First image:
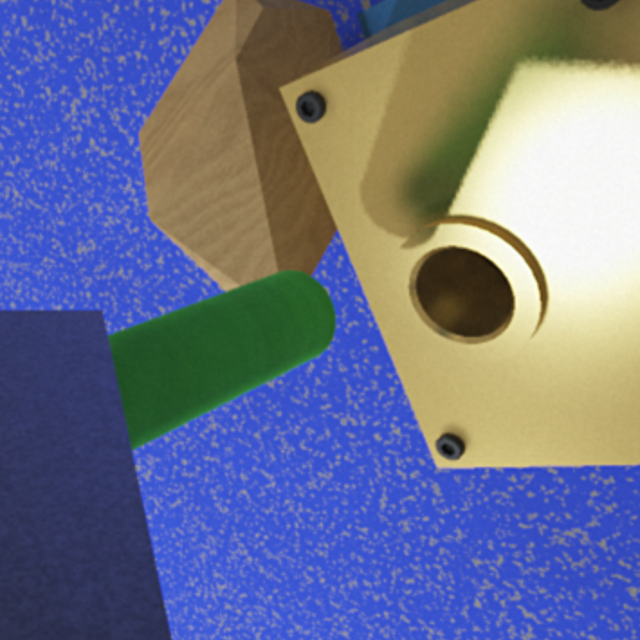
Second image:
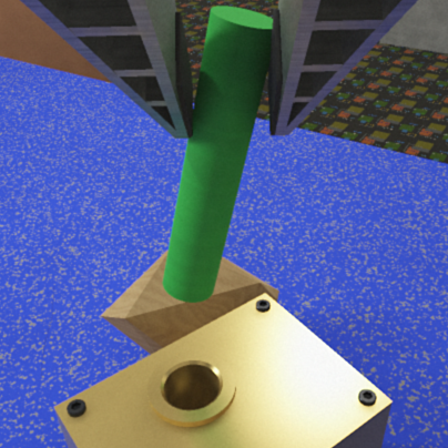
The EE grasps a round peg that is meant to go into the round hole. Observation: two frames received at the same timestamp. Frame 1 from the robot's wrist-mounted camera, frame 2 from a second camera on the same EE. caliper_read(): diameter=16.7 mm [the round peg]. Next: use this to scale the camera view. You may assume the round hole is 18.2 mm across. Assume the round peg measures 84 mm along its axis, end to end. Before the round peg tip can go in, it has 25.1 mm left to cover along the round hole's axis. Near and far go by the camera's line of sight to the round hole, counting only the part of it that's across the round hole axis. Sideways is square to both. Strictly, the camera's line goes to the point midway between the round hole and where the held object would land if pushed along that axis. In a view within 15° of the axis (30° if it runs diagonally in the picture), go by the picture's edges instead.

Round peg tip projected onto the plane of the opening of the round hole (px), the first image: [364, 257]
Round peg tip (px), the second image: [188, 285]
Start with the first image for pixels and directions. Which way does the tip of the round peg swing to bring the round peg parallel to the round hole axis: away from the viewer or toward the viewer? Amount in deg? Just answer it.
11° toward
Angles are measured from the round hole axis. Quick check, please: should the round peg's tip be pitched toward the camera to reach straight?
Yes
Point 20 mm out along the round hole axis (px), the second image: [186, 341]
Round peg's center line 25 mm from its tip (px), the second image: [202, 220]
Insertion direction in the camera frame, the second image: [0.02, 0.79, 0.61]
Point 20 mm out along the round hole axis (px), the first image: [408, 347]
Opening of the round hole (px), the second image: [191, 384]
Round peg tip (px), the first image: [294, 315]
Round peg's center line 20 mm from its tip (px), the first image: [229, 344]
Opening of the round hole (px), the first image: [460, 295]
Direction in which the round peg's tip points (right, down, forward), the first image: [0.68, -0.28, 0.68]
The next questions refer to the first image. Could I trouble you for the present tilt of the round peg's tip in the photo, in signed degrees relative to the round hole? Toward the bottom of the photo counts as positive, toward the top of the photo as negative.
+9°
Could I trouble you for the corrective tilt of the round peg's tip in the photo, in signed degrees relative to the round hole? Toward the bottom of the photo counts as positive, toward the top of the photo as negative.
-9°
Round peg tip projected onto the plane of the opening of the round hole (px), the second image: [193, 339]
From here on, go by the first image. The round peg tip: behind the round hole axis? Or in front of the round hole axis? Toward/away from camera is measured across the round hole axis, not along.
Behind
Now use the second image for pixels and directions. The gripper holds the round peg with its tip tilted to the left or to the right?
The tip is tilted to the left.
